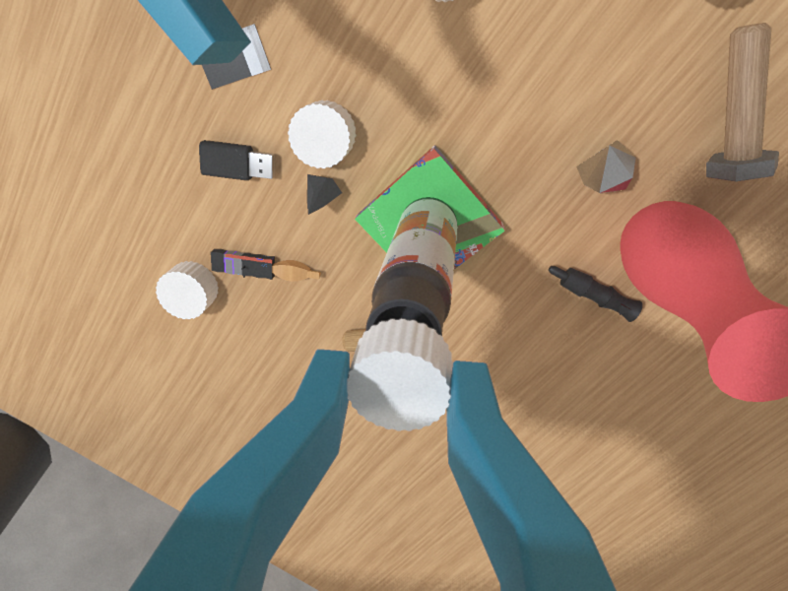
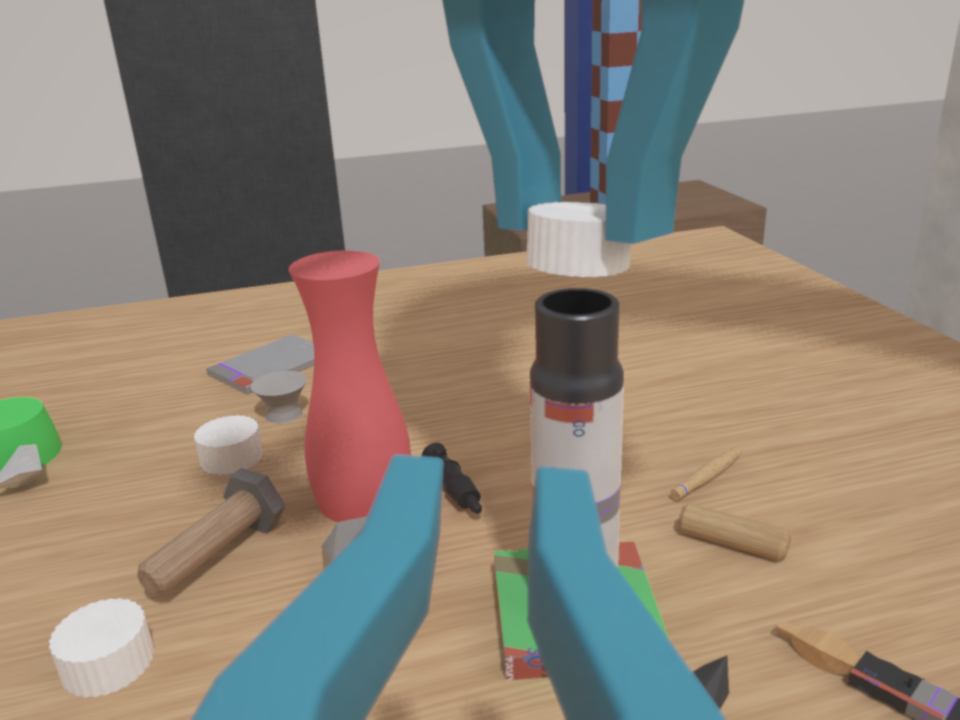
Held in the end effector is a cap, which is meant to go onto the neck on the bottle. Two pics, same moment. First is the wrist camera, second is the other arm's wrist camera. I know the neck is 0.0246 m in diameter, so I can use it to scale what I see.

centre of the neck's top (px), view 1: (403, 334)
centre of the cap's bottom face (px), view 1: (403, 359)
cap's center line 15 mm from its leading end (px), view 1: (397, 392)
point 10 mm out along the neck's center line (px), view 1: (399, 351)
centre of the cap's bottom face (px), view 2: (577, 263)
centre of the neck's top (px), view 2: (576, 301)
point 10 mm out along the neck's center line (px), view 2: (577, 269)
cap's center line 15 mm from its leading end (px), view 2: (580, 211)
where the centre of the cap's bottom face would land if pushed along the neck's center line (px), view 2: (577, 298)
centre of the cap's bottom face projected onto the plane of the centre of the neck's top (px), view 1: (407, 340)
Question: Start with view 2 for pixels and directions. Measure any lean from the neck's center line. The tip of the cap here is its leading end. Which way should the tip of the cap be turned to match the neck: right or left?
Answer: Right
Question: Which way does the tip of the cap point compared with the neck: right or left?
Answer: Left
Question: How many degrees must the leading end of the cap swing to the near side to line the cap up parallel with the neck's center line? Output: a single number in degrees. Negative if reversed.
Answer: -5
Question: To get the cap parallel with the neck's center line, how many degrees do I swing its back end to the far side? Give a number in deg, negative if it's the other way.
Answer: -5
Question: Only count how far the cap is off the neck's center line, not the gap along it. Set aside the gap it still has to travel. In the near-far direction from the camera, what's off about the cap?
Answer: It's too far from the camera.
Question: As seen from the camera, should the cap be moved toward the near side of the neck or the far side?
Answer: near
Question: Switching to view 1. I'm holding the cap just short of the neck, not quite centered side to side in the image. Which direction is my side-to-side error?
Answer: Rightward.
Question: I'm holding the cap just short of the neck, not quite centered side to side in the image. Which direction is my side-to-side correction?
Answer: Leftward.
